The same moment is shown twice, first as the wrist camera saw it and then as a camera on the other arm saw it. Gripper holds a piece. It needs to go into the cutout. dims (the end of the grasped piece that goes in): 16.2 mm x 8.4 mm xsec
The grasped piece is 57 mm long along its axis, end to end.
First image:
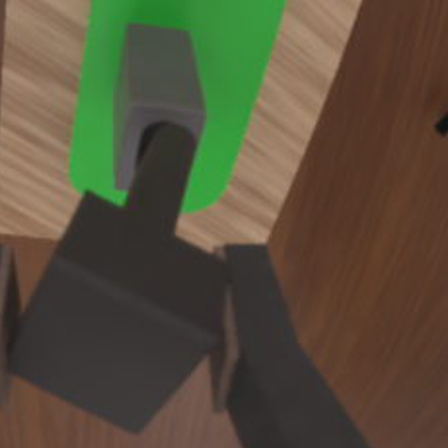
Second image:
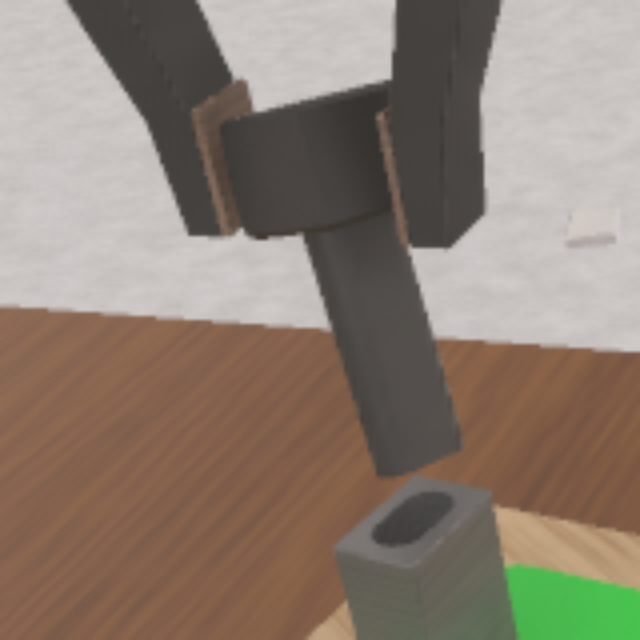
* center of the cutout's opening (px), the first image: (158, 153)
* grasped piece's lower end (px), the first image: (166, 159)
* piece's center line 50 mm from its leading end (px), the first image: (109, 326)
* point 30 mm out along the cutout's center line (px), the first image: (167, 260)
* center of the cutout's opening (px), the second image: (413, 518)
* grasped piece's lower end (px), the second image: (421, 460)
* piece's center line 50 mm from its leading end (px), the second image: (326, 143)
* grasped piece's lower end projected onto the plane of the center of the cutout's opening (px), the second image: (430, 502)
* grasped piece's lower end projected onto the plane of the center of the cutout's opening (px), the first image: (163, 134)
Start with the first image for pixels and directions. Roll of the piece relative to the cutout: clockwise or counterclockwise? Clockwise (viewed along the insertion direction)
clockwise
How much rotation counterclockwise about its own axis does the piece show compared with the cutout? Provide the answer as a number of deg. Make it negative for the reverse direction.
-14
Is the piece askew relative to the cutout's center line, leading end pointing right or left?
right
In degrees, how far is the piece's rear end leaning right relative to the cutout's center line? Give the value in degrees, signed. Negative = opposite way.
-11
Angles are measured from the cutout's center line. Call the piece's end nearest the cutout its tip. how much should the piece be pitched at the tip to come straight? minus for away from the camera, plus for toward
+13°
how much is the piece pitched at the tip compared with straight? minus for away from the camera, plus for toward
-13°
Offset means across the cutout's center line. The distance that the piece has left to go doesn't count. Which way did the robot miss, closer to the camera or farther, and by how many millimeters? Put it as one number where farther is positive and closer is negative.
-4.8 mm
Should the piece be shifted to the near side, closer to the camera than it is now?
No
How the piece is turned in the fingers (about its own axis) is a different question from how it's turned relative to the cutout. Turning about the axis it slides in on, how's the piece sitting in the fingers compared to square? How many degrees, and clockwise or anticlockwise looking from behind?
24 degrees clockwise
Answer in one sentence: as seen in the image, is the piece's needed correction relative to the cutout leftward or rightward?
Its needed correction is leftward.
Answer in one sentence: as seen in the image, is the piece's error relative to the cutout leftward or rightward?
Its error is rightward.
